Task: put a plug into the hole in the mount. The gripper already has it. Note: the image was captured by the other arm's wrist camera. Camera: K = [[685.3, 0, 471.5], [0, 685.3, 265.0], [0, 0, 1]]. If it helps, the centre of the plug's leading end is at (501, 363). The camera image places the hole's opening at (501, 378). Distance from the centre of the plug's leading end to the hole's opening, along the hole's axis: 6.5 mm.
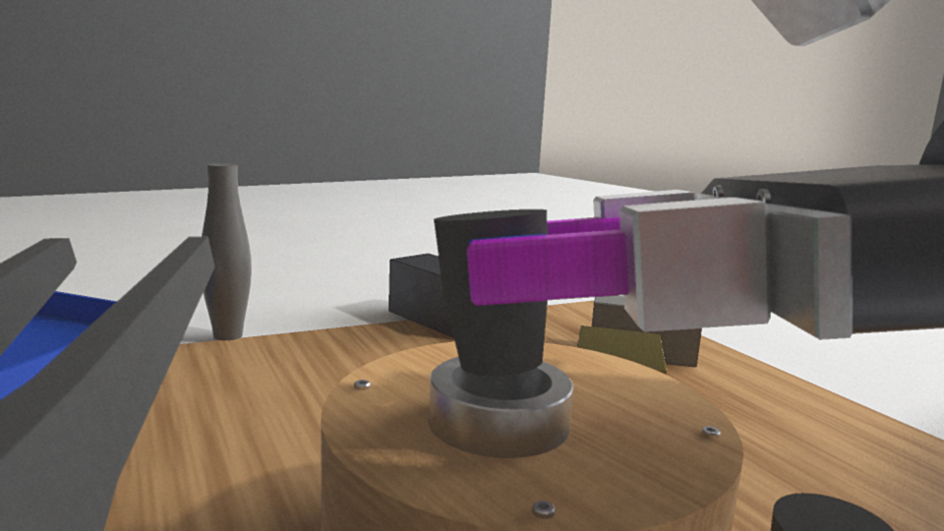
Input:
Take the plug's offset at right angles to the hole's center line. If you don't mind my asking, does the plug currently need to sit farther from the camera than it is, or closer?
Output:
farther
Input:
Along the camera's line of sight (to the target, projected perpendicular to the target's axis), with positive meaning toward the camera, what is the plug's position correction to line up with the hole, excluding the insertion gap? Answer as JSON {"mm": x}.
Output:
{"mm": -5.5}
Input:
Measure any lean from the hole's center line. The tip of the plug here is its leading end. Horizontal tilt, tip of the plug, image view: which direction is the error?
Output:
Right
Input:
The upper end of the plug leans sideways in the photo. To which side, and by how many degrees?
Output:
Left, 8.0°
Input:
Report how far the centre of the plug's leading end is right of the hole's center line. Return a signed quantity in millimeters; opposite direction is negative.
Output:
-0.2
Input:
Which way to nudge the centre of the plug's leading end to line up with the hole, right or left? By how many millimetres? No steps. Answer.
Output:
Right, 0.2 mm
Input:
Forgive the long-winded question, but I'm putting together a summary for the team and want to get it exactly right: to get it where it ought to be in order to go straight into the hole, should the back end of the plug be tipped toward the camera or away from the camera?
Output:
Toward
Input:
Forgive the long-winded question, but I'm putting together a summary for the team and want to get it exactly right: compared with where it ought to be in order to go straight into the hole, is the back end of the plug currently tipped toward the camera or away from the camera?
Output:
Away
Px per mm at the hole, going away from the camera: 1.5
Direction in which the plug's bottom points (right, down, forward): [0.08, 0.99, 0.14]
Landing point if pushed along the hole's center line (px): (500, 386)
